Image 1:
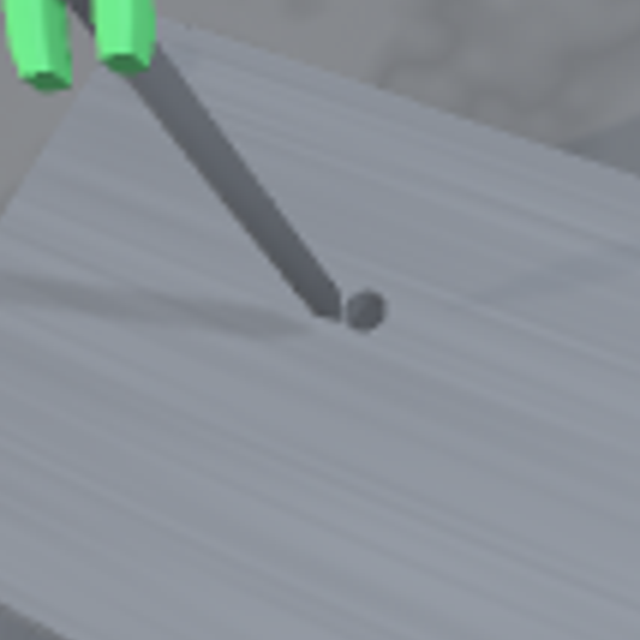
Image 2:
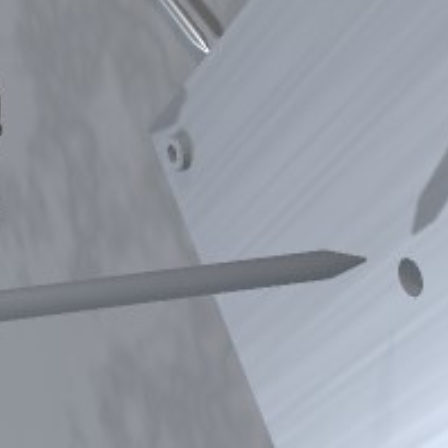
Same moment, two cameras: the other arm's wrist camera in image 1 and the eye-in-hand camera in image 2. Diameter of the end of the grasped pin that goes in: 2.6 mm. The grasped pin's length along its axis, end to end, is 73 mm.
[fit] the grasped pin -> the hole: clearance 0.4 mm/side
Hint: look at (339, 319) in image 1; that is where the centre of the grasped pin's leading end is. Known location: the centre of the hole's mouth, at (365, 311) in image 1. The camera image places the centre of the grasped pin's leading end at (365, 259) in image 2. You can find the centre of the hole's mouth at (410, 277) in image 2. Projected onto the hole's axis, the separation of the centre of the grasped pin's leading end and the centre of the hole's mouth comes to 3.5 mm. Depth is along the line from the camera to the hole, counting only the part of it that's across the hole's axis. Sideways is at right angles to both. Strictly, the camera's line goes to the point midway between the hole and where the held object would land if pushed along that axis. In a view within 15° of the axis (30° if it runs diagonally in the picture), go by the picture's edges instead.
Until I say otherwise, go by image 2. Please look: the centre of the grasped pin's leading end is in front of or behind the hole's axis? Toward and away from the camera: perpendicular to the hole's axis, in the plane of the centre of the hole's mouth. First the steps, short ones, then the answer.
Image 2: tip at (365, 259), hole at (410, 277)
Image 1: tip at (339, 319), hole at (365, 311)
Let g be the gap along the axis, d the offset away from image 2's camera, and s the offset downward in image 2
s ≈ -2.4 mm
In image 2 it looks 3.3 mm out along the axis: 0.83 g + 0.56 d = 3.3
In image 1 it looks 0.5 mm out along the axis: 0.51 g - 0.81 d + 0.29 s = 0.5
Solving: g = 3.5 mm, d = 0.7 mm
Answer: behind

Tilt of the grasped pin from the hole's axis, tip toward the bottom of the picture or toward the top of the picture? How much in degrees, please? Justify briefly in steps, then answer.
Tip at (365, 259)
30 mm back along its center line: (58, 298)
If it were straight, that would be at (70, 323)
The difference has a component of 27.3 px toward the top of the picture
At about 11.94 px/mm, that's 27.3 / 11.94 = 2.3 mm
Its tail end leans asin(2.3 / 30) = 4° that way, so its tip points toward the bottom of the picture
Answer: 4° down

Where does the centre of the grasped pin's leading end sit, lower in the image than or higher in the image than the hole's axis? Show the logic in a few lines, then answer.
Tip at (365, 259), hole at (410, 277)
Gap along the axis ≈ 3.5 mm
Pushed straight in, it lands at (397, 252)
Its miss has a component of 27.2 px toward the top of the picture
Scale that way ≈ 11.33 px/mm
Offset = 27.2 / 11.33 = 2.4 mm
Answer: higher

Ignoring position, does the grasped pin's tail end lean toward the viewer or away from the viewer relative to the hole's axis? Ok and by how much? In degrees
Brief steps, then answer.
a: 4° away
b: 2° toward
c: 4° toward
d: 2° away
If it were straight, the grasped pin would be seen about 57° from end-on
It's seen about 61° from end-on
Its tail end leans 61 - 57 = 4° away from the viewer, so its tip points toward the viewer
Answer: a
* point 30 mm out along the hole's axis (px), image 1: (248, 101)
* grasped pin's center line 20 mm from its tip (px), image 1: (256, 212)
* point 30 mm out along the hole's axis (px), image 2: (118, 342)
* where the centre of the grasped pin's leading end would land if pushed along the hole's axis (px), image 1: (351, 339)
